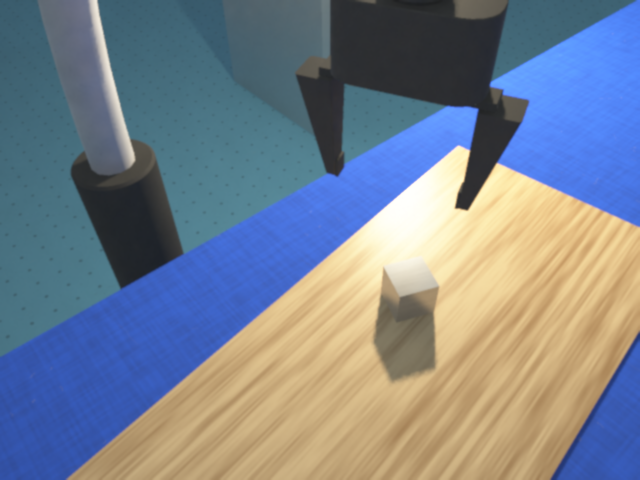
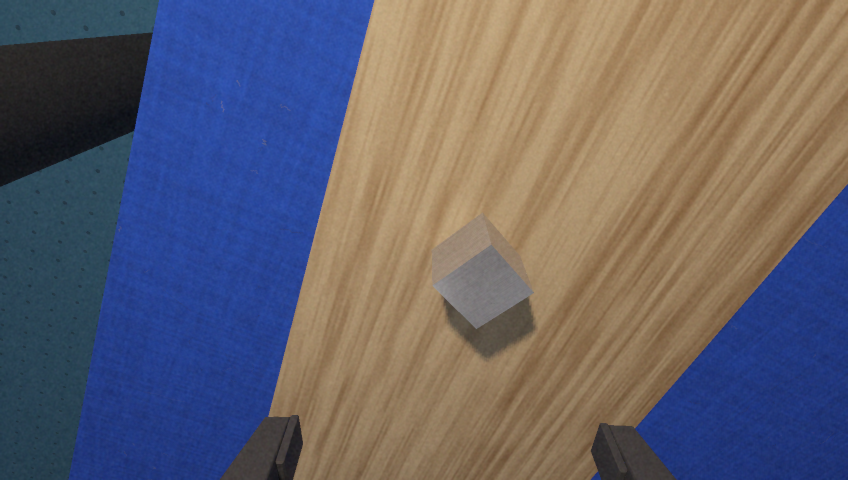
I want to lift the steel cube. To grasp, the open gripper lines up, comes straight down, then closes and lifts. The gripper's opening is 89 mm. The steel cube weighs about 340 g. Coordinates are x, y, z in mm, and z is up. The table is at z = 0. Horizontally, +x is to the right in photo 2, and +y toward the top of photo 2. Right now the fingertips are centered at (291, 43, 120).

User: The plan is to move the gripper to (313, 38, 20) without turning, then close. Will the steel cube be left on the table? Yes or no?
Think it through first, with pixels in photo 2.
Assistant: Open fingertips: (395, 267) and (568, 272)
Their height above the table: 20 mm
Way in: clear.
The fingers overlap it by 15 mm from their tips.
Width at the pads: 49 mm
Once gripped, the pads press on it head-on.
Weight: about 340 g
Center of mass: (479, 269), 2 mm horizontally from the middle of where it's gripped
The pads can hold that.
Answer: No

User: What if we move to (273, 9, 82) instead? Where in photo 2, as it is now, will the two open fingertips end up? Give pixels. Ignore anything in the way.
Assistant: (292, 406) and (505, 411)

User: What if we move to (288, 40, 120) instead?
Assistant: (290, 436) and (580, 443)
